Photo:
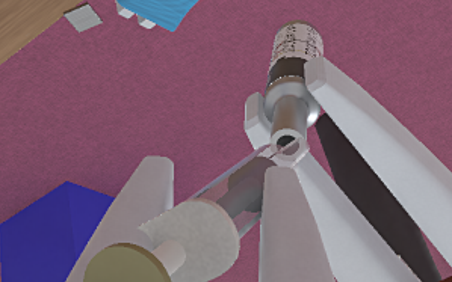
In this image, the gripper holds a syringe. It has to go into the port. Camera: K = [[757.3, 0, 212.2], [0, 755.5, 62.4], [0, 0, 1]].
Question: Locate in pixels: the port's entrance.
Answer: (287, 145)
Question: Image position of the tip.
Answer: (300, 146)
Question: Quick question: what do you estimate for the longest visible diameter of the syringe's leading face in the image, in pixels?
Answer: 18 px
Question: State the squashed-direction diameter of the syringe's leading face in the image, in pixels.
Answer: 16 px
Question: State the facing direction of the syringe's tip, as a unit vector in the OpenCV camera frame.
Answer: [0.38, -0.13, 0.91]
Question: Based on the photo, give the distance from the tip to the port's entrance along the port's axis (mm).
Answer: 9.7 mm
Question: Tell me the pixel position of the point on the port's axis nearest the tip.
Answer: (285, 164)
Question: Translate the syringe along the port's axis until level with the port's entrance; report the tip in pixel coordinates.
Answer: (302, 127)
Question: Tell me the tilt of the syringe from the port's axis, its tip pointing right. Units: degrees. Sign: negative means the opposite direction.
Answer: 15
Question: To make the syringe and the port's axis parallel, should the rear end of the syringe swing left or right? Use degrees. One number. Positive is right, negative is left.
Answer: 15
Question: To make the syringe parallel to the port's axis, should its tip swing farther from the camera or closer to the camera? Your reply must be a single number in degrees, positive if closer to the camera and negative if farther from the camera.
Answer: 14
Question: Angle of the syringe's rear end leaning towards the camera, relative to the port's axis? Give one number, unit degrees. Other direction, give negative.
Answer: 14
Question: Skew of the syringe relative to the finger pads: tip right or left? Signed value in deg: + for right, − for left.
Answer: 19
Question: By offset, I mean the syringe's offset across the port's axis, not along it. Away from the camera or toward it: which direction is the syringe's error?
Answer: Toward the camera.
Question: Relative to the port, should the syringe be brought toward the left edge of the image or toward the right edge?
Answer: It should be brought toward the left edge.
